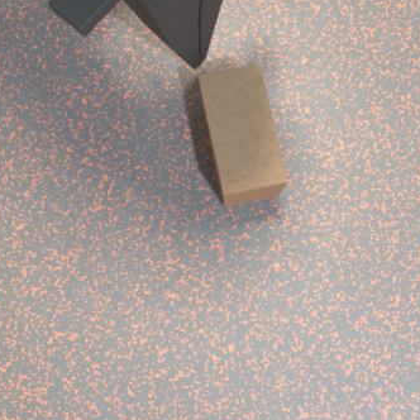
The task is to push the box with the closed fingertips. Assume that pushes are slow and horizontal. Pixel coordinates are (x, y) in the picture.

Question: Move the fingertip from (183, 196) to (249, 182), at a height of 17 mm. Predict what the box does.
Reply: It slides, and turns counterclockwise by about 35° (seen from above).

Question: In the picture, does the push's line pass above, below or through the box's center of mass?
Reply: Below it

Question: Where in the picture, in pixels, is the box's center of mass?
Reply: (240, 140)

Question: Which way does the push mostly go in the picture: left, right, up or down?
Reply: right
